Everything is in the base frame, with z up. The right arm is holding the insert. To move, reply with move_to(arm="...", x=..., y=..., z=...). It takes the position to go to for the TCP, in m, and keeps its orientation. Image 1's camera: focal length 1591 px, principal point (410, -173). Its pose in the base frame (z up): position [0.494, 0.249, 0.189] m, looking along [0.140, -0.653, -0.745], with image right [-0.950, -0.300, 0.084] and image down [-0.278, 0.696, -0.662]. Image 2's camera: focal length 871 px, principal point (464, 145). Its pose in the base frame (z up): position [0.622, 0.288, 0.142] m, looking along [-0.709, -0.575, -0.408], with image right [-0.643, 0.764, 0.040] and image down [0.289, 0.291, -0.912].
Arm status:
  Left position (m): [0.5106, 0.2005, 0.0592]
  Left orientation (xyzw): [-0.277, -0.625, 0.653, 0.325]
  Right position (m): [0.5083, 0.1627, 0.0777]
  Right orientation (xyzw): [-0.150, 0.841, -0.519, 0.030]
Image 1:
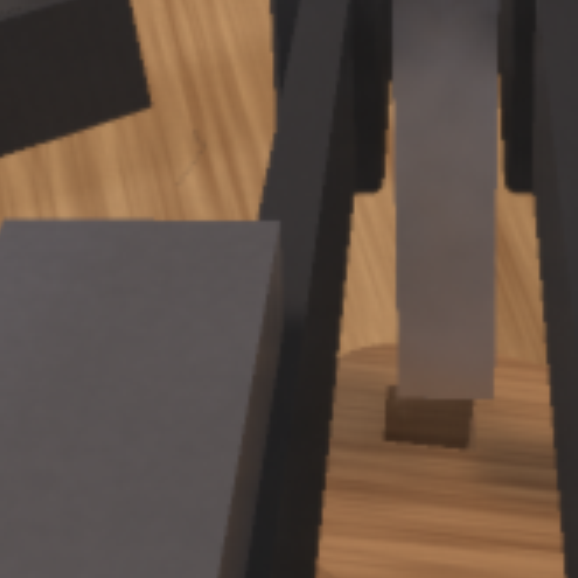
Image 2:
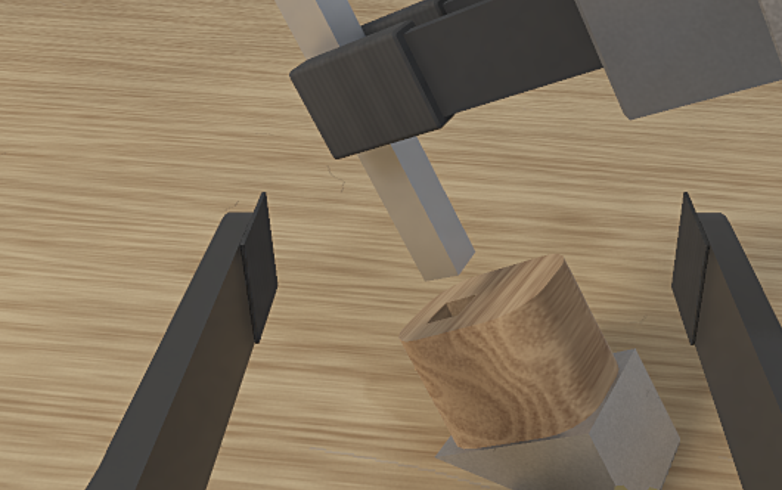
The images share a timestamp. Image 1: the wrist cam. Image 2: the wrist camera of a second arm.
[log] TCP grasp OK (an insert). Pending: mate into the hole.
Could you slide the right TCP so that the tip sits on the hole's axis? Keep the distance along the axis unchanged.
move_to(arm="right", x=0.5097, y=0.1588, z=0.0750)

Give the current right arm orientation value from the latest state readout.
[-0.150, 0.841, -0.519, 0.030]

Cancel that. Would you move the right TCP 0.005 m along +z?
move_to(arm="right", x=0.5083, y=0.1627, z=0.0827)
